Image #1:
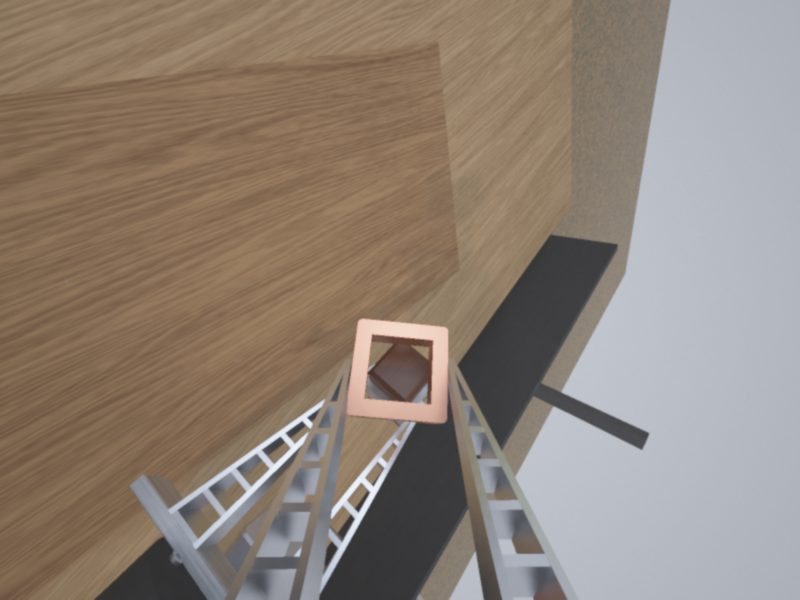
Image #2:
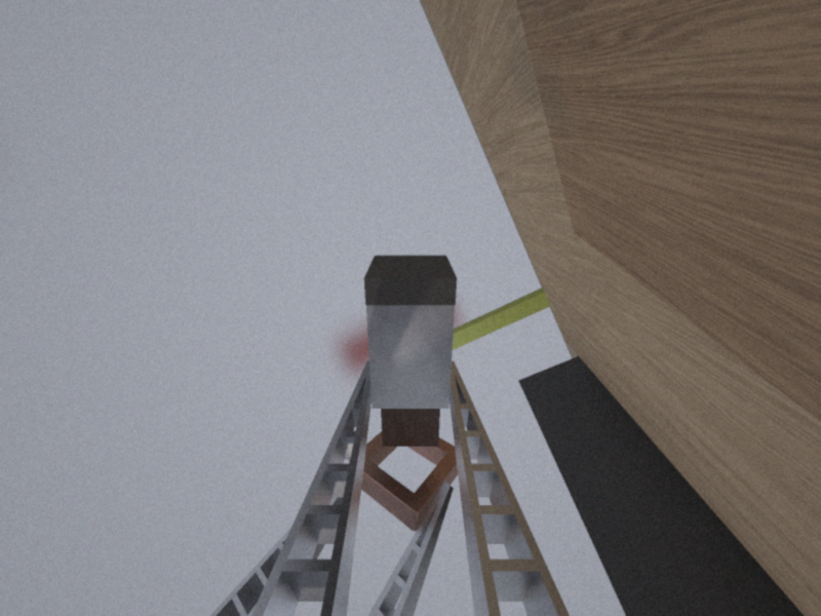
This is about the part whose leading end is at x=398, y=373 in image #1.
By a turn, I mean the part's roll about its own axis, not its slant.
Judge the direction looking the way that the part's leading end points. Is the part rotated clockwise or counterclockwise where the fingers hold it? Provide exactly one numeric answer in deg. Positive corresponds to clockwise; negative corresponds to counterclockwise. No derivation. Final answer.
5
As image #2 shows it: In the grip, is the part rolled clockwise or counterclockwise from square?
Counterclockwise
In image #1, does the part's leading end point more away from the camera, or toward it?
Away
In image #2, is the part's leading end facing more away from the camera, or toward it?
Toward
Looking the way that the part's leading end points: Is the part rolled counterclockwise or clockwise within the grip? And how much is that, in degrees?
Clockwise, 5°
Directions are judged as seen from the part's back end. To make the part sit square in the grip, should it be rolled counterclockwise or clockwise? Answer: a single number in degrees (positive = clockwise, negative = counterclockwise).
-5
